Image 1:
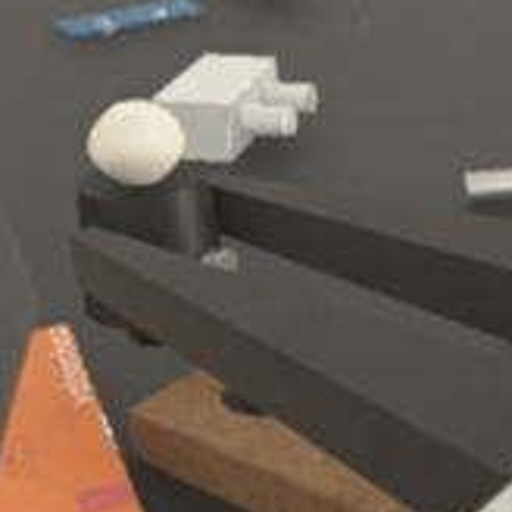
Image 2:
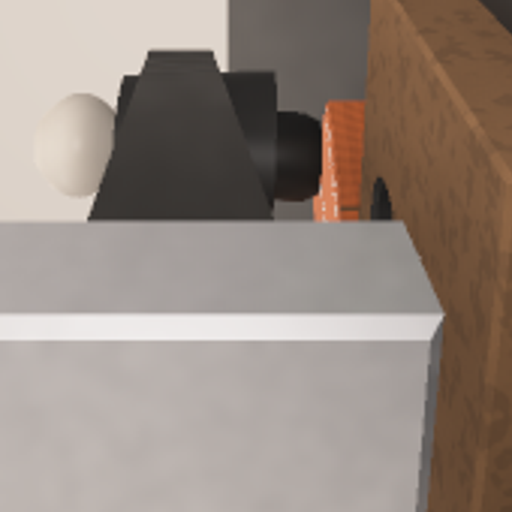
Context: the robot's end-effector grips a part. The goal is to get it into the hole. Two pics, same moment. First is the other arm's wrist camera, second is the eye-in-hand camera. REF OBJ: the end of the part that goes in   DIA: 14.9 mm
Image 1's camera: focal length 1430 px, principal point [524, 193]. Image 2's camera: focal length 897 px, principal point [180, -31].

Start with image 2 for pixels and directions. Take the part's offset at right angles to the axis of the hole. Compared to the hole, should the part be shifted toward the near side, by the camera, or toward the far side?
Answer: Toward the near side, 24 mm.

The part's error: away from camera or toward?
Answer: Away from the camera.

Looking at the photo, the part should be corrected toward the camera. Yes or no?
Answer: Yes

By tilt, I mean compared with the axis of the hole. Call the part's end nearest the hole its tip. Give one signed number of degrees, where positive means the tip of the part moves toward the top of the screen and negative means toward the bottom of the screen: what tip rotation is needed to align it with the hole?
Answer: 3

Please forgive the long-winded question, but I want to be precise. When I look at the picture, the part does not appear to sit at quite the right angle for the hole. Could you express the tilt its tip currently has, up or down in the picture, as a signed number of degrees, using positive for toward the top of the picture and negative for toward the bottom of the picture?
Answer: -3°

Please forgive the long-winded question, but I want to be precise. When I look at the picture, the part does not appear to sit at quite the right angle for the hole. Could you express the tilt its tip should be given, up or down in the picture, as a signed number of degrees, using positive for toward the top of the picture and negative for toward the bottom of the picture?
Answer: +3°

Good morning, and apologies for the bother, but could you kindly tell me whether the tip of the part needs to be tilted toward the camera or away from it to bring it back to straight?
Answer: Away

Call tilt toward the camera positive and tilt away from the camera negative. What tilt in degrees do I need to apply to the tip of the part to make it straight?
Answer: -2°

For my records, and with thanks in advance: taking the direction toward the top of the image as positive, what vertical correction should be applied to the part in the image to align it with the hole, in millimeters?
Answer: -12 mm

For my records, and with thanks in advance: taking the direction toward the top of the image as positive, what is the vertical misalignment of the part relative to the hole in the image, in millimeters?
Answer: +12 mm

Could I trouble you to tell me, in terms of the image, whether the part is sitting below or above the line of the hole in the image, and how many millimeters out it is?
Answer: Above, 12 mm
